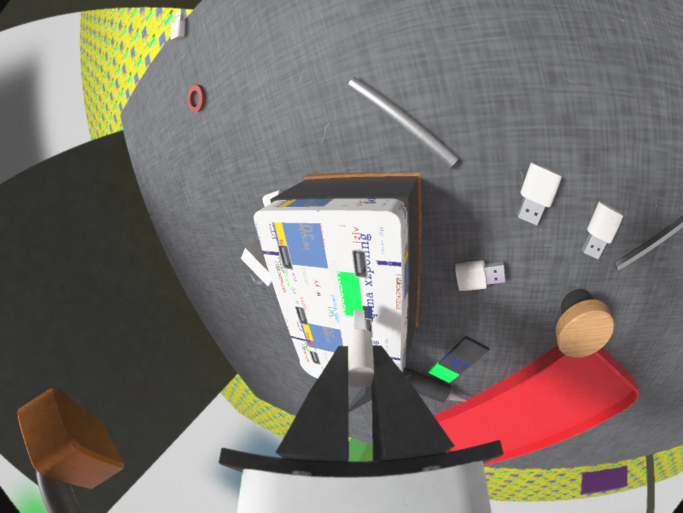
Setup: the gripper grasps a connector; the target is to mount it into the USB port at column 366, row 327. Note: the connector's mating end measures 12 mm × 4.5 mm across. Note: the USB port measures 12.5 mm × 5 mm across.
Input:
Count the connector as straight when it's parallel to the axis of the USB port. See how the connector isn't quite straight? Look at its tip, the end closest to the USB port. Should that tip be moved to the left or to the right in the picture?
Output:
Right

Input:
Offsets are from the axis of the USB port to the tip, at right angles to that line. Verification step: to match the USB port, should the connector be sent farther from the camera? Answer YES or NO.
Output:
YES

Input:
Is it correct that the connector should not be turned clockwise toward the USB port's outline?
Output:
Yes

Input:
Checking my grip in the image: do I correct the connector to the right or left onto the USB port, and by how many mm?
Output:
Right, 5.4 mm

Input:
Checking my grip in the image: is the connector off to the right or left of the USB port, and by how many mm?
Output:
Left, 5.4 mm

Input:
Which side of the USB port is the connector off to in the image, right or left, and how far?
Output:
Left, 5.4 mm
